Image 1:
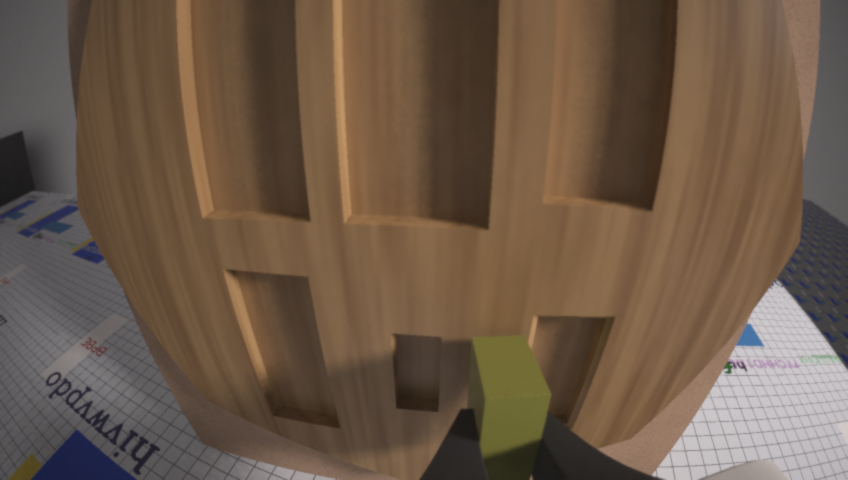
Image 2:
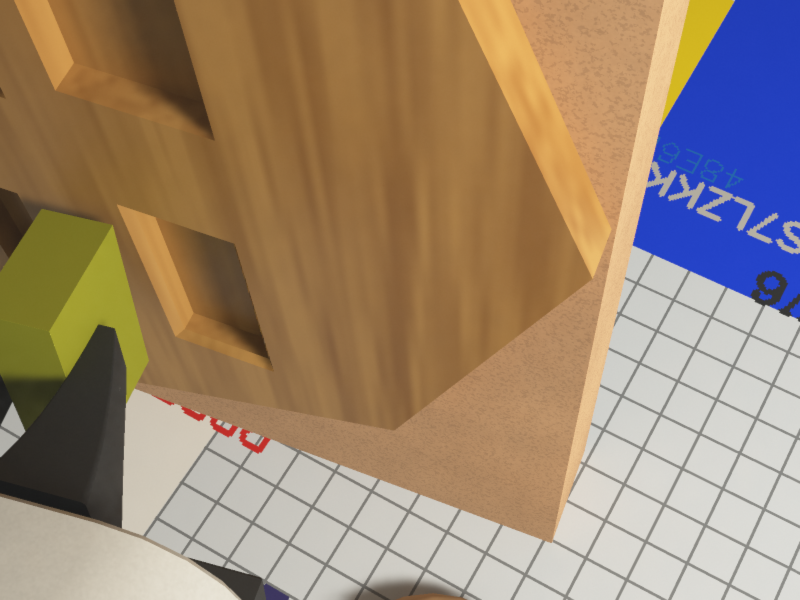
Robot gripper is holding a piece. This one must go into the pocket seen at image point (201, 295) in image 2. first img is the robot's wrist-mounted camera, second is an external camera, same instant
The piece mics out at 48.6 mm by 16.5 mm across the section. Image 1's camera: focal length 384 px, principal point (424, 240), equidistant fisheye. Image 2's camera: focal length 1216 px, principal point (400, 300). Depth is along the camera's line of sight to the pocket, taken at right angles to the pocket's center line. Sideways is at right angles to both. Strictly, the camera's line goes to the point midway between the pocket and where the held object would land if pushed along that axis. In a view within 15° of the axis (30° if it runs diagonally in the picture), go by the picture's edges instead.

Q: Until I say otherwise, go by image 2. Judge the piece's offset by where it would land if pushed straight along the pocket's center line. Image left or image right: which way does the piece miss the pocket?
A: Image left

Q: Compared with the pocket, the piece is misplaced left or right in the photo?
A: Left

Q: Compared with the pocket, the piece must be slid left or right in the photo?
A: Right

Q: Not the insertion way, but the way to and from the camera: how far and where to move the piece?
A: 11.0 mm closer to the camera

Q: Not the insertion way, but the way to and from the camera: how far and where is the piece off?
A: 11.0 mm too far from the camera

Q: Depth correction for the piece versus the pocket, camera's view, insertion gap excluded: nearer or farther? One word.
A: nearer

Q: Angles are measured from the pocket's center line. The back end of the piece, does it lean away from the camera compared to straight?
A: No

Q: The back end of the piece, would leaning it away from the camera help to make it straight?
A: Yes

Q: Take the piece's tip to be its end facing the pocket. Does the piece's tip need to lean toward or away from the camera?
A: It needs to lean toward the camera.
